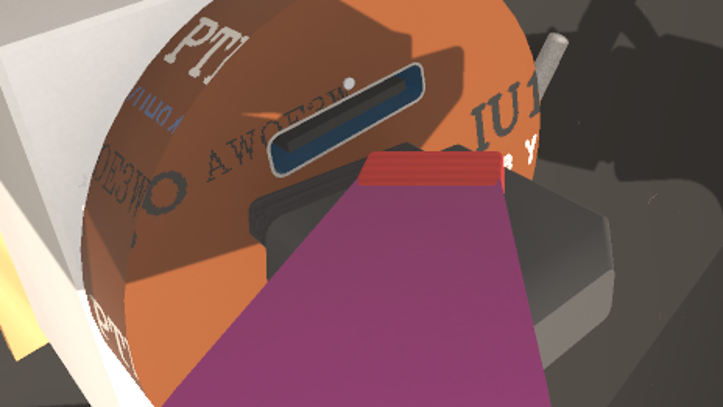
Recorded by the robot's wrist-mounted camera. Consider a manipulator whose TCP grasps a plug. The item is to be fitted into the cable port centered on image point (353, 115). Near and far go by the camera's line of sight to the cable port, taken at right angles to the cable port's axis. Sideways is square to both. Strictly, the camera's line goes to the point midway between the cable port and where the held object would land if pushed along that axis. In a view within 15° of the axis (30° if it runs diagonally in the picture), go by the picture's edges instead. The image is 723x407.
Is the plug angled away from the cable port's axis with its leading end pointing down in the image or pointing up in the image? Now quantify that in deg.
up, 1.0°
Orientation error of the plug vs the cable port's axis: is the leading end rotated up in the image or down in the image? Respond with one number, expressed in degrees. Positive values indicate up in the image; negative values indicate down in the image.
1.0
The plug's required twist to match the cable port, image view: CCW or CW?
CCW
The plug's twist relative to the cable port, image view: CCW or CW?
CW
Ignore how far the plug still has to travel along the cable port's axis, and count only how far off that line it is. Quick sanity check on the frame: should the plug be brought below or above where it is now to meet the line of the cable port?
Above
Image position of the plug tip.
(337, 185)
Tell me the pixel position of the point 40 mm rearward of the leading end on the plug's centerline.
(517, 304)
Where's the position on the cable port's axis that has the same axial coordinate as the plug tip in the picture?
(368, 123)
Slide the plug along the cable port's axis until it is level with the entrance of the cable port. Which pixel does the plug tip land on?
(322, 176)
